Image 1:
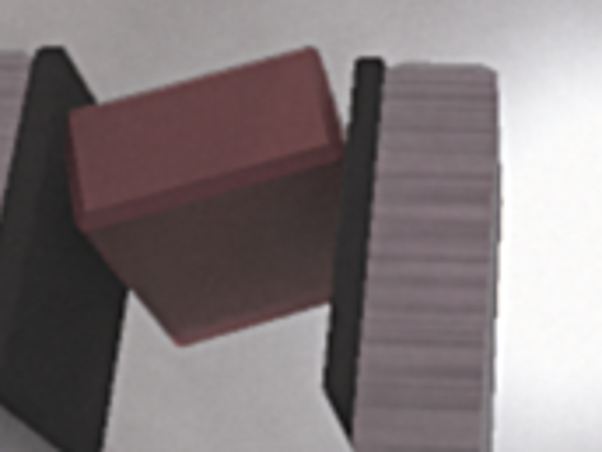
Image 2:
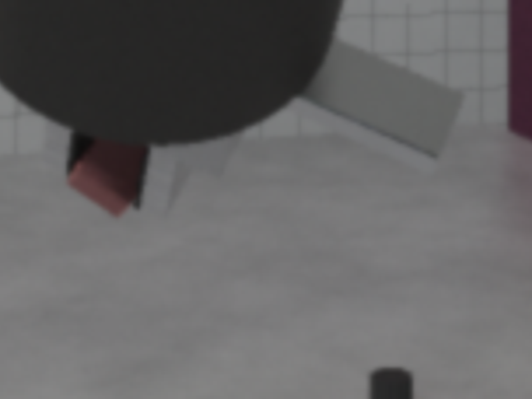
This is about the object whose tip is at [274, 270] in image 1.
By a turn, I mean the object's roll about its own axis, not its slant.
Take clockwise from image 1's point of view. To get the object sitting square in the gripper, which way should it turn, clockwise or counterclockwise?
clockwise
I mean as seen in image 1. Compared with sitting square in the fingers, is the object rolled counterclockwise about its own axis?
yes
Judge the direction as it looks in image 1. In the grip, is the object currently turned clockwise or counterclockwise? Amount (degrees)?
19 deg counterclockwise
